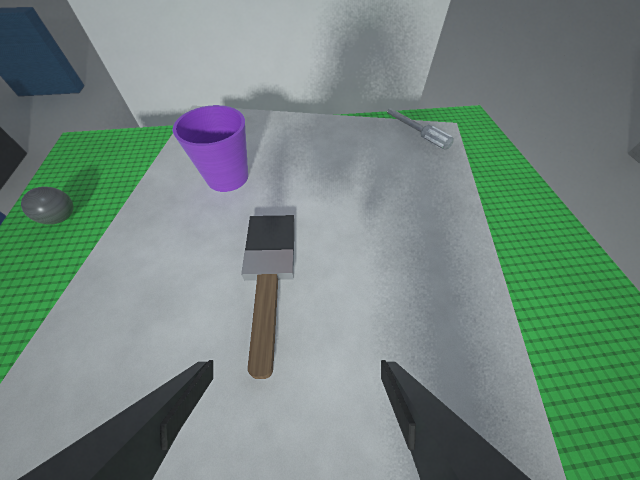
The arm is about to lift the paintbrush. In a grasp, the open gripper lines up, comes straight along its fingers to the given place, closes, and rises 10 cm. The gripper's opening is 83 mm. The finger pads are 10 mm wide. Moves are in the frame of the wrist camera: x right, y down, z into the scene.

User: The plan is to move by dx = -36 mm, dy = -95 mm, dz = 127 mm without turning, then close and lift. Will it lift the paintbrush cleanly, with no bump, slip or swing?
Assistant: No.

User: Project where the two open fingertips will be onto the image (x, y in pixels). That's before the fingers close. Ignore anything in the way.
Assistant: [226, 207] and [313, 207]

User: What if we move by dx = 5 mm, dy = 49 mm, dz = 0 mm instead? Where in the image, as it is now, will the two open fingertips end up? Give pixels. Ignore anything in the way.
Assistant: [224, 467] and [391, 467]

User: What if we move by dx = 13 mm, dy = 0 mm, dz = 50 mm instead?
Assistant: [261, 334] and [384, 335]

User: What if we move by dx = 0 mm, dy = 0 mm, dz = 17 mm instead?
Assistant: [225, 355] and [374, 355]

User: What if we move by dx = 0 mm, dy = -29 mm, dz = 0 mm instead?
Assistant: [213, 311] and [380, 311]
